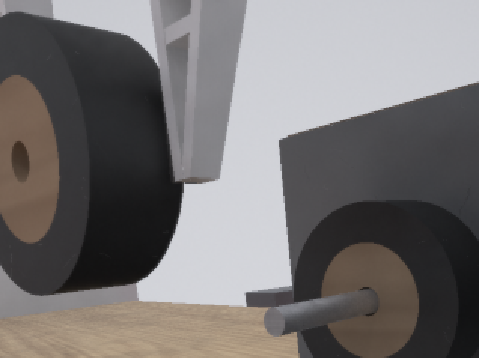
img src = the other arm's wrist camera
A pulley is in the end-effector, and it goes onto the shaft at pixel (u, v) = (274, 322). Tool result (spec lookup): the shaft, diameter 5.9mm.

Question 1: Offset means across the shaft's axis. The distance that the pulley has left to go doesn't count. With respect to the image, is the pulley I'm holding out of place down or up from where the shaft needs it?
up
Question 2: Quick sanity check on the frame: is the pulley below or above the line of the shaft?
Above
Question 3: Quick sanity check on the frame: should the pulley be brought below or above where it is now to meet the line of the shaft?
Below
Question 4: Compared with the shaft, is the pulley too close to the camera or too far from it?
Too far
